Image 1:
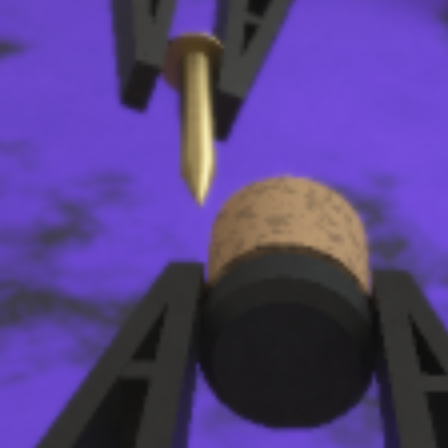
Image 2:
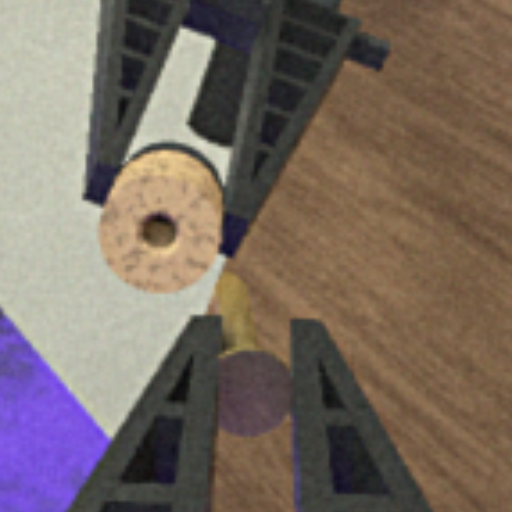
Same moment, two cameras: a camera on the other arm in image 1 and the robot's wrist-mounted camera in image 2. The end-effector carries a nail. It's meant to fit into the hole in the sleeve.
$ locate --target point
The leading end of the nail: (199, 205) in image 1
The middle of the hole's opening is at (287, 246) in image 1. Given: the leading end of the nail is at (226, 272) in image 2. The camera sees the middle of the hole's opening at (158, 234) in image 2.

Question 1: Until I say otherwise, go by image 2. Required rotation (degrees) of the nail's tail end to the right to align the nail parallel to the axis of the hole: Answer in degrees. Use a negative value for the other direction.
-6
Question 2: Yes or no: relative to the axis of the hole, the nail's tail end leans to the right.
Yes
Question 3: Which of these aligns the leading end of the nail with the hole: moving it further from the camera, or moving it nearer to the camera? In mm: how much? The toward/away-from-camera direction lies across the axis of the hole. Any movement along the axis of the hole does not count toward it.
1 mm nearer
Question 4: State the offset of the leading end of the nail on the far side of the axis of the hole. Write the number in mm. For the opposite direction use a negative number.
1
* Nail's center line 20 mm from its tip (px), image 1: (196, 129)
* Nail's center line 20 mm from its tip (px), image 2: (235, 323)
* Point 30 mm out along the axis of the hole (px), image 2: (140, 304)
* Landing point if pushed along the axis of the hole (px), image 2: (227, 255)
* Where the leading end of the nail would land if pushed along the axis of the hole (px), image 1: (195, 236)
